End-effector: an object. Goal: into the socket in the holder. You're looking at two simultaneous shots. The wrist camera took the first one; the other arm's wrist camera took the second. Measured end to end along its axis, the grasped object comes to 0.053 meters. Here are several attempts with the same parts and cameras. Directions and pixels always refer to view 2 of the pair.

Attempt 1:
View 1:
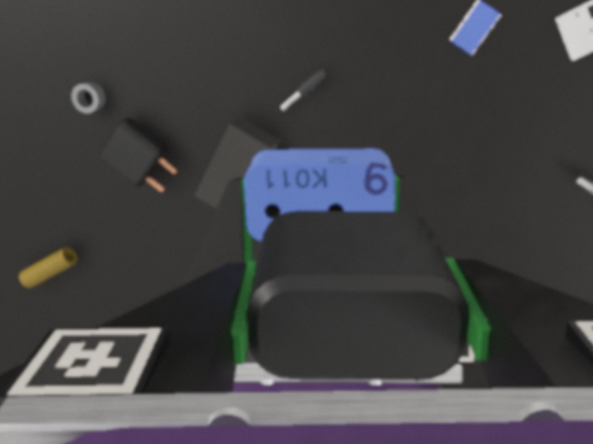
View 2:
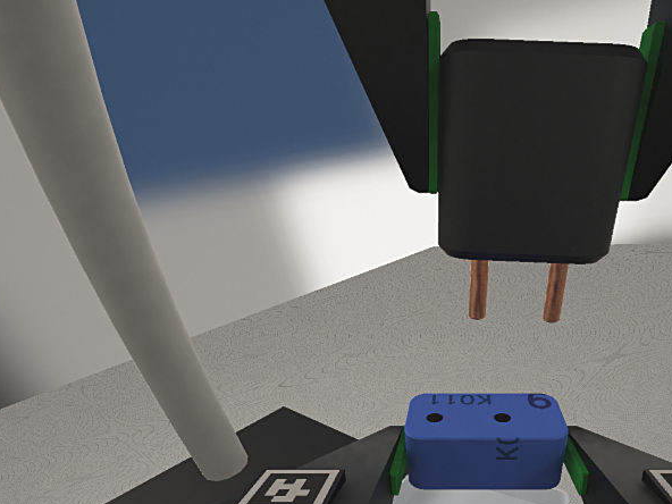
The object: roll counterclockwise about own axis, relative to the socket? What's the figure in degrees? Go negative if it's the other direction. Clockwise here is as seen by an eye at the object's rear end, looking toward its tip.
-1.6

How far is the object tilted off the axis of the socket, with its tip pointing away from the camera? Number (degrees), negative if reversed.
-0.2
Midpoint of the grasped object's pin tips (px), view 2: [513, 319]
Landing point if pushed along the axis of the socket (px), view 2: [507, 408]

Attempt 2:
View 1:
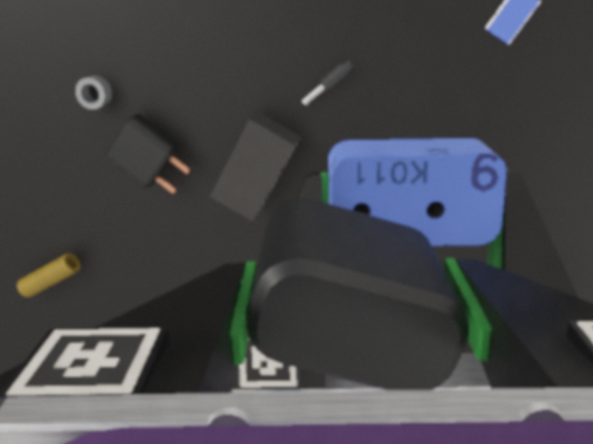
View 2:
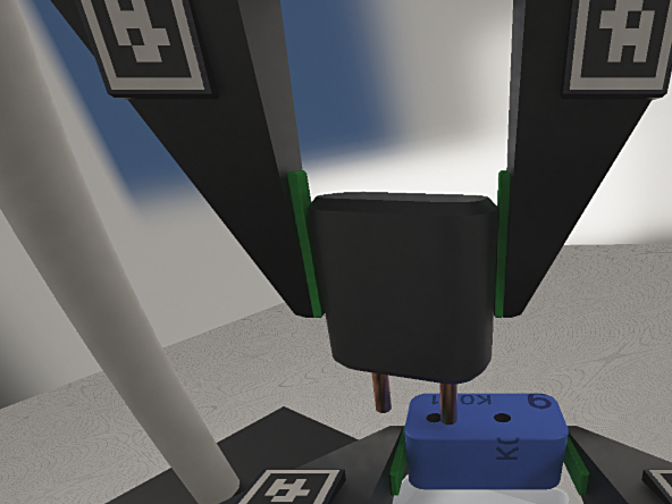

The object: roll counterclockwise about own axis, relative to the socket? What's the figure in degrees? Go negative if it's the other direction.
-17.6

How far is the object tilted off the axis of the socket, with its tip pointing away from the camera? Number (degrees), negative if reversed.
0.1
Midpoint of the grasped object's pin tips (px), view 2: [415, 415]
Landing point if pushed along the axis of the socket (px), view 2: [416, 424]

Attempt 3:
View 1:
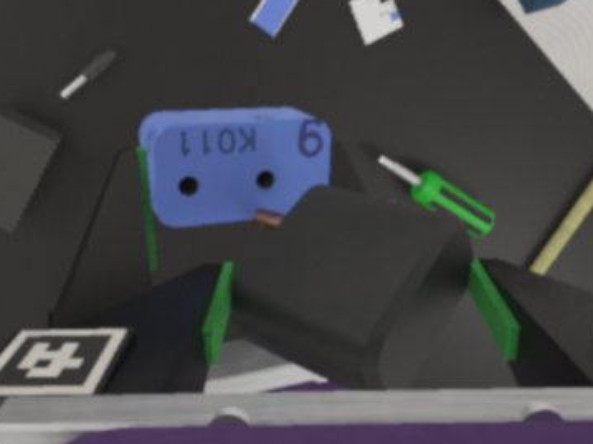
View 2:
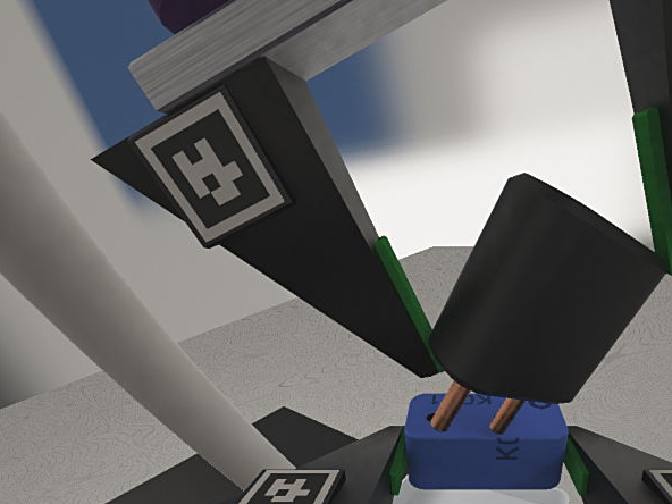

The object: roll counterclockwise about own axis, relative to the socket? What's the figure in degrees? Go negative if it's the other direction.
31.5

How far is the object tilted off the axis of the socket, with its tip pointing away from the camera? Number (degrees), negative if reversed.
-1.9
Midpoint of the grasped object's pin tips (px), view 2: [468, 428]
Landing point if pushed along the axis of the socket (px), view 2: [468, 446]

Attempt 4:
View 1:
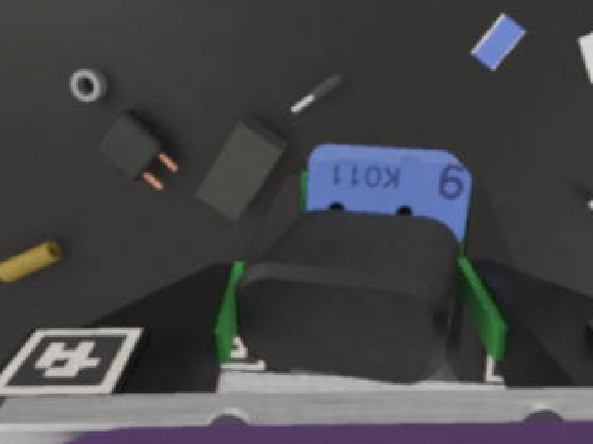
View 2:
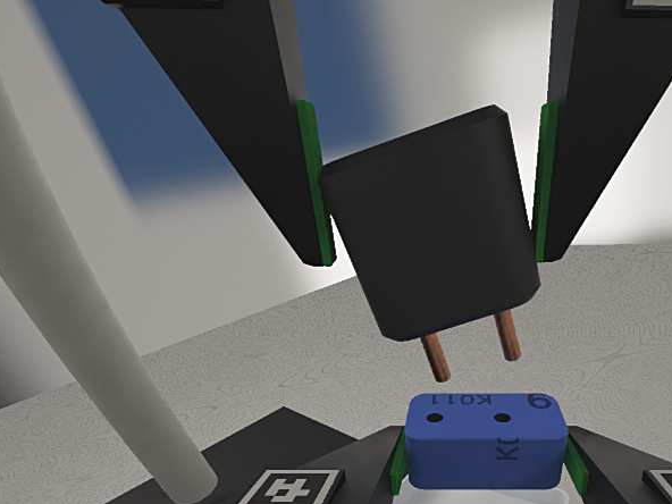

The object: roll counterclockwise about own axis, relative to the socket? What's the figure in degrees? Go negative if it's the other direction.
4.4

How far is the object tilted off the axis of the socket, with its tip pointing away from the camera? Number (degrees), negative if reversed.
1.3
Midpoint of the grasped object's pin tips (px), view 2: [478, 368]
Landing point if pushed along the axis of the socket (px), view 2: [477, 417]
